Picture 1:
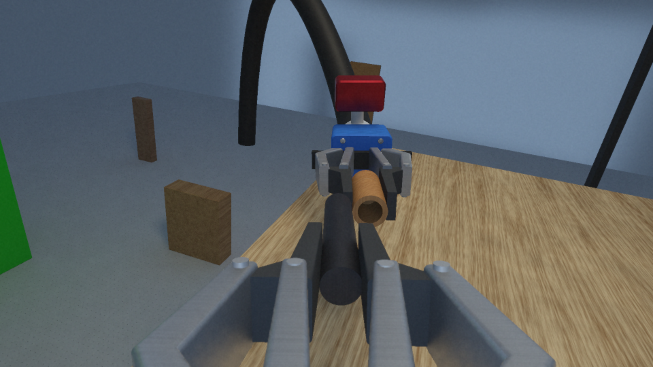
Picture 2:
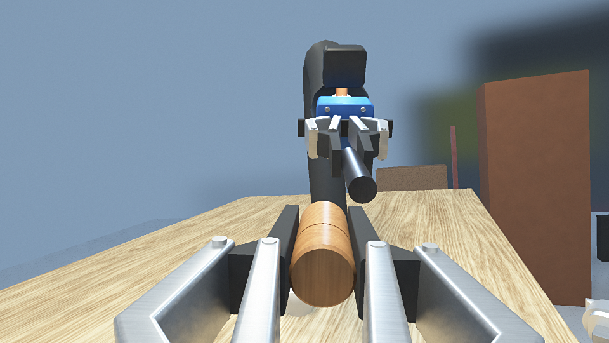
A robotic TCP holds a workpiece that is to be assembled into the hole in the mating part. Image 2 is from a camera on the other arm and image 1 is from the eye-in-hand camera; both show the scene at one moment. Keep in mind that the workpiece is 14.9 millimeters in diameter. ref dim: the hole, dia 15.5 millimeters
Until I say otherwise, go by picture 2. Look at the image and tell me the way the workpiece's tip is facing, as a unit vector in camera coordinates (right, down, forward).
[-0.04, 0.25, -0.97]

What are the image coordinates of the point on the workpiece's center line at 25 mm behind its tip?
(357, 177)

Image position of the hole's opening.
(323, 223)

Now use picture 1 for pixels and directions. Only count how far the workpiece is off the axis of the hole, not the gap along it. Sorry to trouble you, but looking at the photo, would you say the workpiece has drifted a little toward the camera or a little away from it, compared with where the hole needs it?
toward

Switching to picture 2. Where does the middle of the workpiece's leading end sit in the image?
(362, 190)

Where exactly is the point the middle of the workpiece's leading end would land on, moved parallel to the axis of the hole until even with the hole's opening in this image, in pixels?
(367, 199)

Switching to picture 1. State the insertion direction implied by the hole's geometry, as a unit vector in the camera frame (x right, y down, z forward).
[0.04, -0.34, 0.94]

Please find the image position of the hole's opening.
(370, 211)

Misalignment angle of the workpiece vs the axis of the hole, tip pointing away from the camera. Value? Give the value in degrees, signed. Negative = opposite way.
+4

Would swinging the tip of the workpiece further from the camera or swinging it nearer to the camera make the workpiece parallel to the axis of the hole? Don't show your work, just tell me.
Nearer

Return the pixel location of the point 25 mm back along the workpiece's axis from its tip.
(338, 222)

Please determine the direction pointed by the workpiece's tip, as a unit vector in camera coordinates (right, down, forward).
[0.02, -0.28, 0.96]

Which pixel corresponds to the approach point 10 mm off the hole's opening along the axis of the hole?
(371, 218)

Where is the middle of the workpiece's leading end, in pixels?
(338, 205)

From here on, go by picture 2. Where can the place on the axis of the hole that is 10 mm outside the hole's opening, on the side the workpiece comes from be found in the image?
(323, 217)

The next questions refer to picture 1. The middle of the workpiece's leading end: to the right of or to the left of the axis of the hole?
Left

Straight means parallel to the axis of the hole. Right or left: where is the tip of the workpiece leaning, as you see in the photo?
left

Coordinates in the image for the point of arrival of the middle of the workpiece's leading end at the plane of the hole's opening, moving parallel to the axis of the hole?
(338, 193)
